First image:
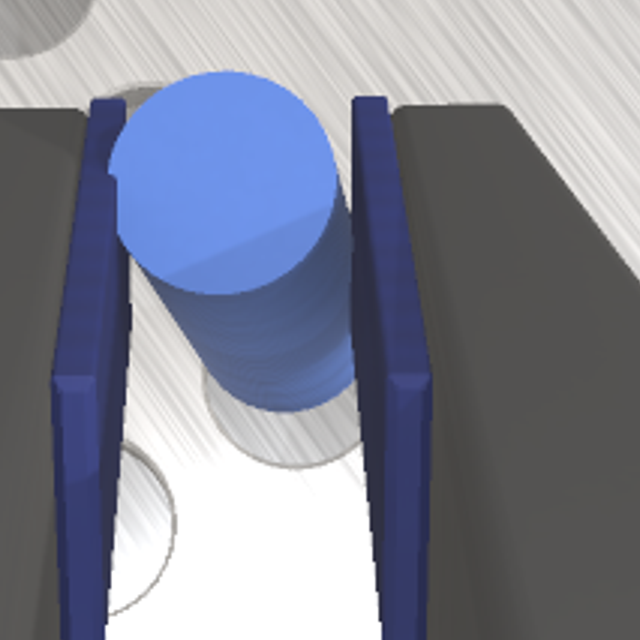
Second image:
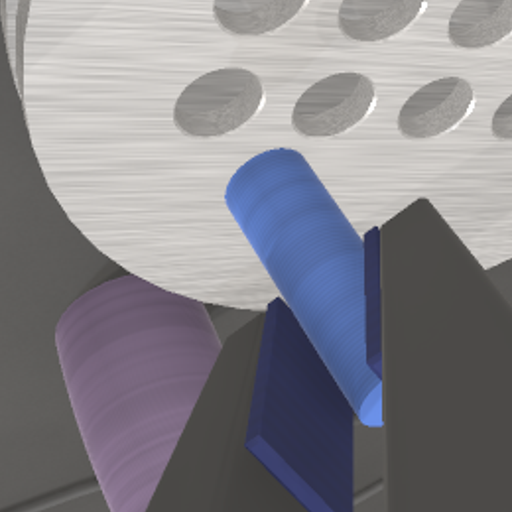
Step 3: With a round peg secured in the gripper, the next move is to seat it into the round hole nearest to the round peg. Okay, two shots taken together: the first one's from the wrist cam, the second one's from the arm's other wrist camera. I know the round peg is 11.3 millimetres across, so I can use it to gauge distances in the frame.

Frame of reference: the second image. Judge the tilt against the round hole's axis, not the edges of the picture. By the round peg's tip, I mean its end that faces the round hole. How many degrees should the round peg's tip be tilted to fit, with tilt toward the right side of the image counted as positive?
6°

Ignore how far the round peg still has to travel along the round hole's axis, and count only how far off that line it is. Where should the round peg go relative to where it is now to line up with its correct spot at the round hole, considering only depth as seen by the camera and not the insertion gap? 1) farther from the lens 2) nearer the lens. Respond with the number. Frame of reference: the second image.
2

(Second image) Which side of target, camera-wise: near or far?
Far.

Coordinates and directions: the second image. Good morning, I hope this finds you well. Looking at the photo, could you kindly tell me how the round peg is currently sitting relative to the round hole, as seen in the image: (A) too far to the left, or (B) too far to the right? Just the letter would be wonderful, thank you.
B

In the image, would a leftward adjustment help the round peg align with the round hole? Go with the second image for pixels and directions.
Yes

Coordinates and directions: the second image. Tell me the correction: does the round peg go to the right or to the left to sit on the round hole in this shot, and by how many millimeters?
To the left, 1.2 millimeters
